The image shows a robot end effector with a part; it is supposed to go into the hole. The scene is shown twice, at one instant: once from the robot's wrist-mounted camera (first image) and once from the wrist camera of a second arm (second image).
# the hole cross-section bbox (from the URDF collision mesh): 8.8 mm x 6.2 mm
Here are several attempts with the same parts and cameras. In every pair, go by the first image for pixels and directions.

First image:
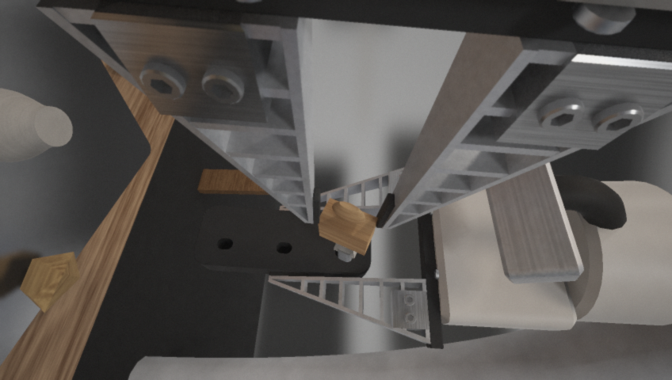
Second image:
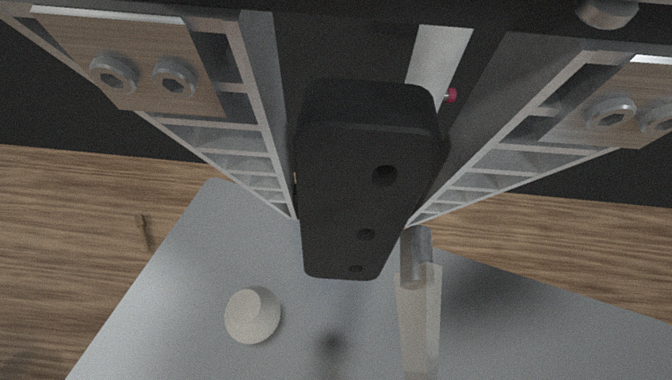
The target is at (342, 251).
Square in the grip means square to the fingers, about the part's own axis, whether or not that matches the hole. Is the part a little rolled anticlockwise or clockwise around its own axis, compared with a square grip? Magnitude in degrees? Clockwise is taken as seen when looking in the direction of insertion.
22° clockwise
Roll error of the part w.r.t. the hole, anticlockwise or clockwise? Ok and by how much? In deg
22° clockwise
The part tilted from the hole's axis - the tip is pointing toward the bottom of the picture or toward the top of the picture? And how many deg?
4° down
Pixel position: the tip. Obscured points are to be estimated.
(344, 256)
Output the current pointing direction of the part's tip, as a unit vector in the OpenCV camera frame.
[0.00, 0.50, 0.86]
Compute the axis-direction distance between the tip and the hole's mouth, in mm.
15.2

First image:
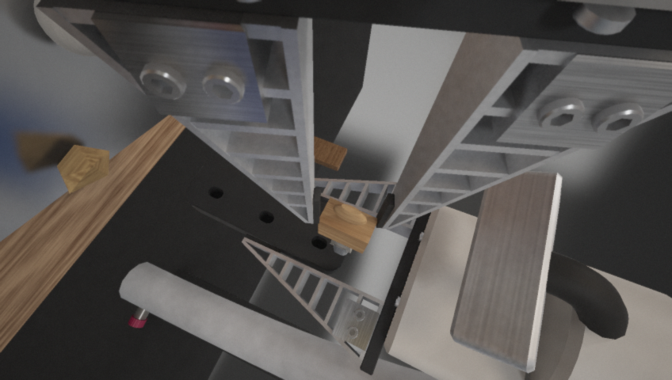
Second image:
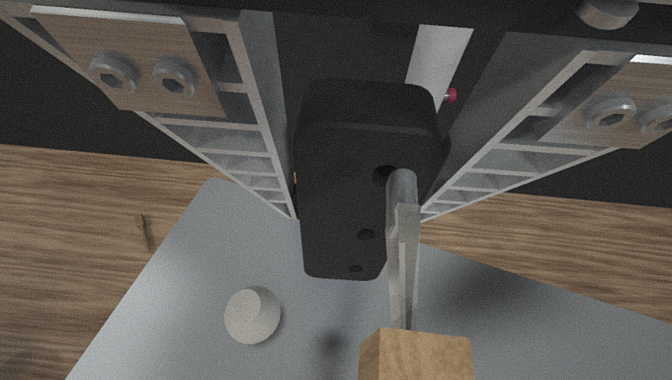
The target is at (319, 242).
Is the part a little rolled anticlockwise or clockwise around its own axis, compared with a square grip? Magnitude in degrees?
21° clockwise
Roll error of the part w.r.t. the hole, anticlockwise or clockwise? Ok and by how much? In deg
0°
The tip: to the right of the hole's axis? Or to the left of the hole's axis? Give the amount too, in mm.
10.7 mm right
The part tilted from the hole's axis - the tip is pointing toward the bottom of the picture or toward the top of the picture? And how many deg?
4° down
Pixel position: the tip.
(340, 249)
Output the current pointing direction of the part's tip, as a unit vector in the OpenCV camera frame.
[-0.05, 0.43, 0.90]
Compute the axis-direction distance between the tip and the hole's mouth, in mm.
10.3

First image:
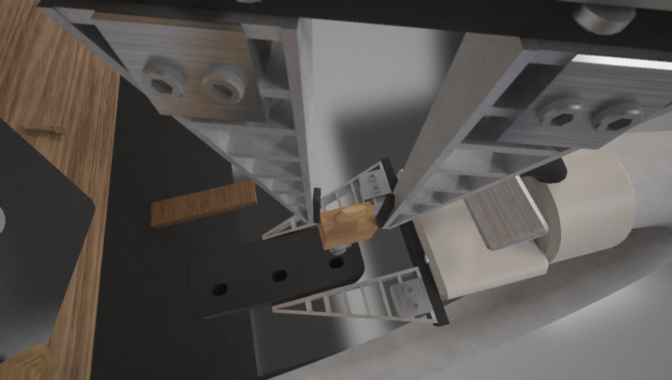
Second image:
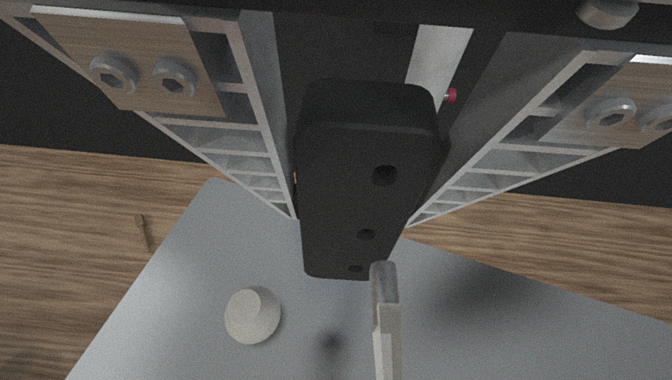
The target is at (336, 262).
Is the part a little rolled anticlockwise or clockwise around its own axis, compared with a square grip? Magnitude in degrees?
19° anticlockwise
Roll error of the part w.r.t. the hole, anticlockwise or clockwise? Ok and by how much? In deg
2° anticlockwise
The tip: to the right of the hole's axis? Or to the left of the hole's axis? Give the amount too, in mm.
0.4 mm left
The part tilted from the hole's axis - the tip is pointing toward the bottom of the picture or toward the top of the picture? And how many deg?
0°
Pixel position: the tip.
(337, 250)
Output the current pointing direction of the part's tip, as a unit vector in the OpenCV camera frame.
[-0.09, 0.44, 0.90]
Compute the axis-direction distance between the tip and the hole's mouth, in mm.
23.7
